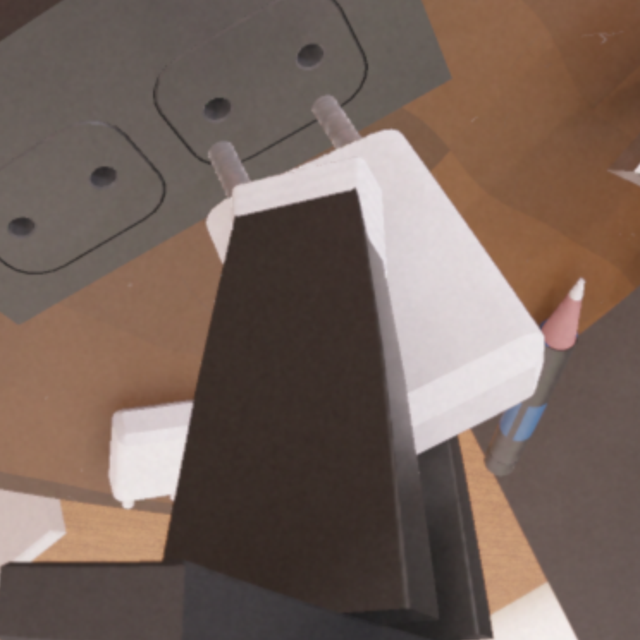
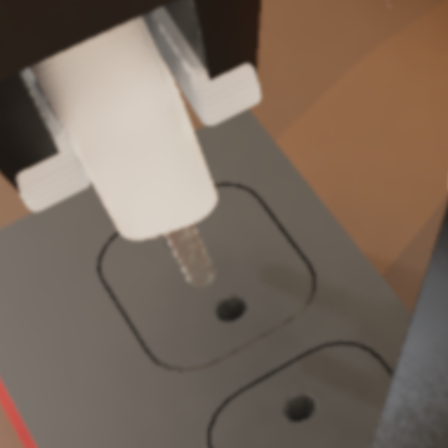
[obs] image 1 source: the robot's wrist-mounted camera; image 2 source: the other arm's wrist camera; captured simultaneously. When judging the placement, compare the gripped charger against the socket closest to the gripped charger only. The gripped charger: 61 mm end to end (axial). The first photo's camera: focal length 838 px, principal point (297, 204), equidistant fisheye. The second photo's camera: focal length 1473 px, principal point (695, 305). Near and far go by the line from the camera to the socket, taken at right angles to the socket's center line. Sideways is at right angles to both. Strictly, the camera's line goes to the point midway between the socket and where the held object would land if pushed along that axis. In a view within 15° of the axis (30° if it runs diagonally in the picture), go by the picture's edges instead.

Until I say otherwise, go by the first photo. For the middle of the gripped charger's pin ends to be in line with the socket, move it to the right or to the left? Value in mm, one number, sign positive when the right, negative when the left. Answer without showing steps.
+2.1

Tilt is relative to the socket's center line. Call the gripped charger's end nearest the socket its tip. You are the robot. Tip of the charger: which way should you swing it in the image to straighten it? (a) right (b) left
a

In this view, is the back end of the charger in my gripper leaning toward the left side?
No

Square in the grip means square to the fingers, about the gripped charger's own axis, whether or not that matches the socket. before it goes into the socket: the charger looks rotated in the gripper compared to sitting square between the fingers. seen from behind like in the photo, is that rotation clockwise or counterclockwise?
clockwise

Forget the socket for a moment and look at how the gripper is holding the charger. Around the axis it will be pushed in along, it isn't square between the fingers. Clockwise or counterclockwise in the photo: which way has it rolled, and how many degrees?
clockwise, 11 degrees

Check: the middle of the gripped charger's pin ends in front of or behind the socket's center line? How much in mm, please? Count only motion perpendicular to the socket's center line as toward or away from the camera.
behind, 0.2 mm

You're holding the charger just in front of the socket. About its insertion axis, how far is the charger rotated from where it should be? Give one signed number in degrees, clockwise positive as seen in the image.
+11°

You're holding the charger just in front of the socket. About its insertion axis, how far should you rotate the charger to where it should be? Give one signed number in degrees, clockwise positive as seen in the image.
-11°

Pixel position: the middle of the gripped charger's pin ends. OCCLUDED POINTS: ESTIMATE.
(271, 126)

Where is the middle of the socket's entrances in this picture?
(264, 83)

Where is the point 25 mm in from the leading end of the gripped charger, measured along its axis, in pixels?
(329, 228)

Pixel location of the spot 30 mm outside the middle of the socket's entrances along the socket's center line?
(321, 198)

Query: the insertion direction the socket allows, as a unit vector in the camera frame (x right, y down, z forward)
[-0.32, -0.69, 0.66]

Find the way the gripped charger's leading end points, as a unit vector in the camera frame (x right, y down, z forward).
[-0.36, -0.67, 0.65]

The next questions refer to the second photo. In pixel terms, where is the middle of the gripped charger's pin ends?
(190, 239)

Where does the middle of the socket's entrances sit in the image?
(205, 272)

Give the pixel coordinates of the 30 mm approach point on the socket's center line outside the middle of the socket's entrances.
(142, 148)

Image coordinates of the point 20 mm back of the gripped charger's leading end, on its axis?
(145, 148)

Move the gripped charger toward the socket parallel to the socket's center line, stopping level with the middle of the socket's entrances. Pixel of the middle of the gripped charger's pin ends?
(211, 280)

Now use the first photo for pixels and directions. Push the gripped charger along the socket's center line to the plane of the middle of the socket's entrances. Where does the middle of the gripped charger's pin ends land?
(253, 89)

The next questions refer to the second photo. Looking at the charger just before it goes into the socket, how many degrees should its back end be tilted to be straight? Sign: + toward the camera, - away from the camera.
+3°

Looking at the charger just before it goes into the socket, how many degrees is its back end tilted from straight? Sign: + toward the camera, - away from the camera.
-3°
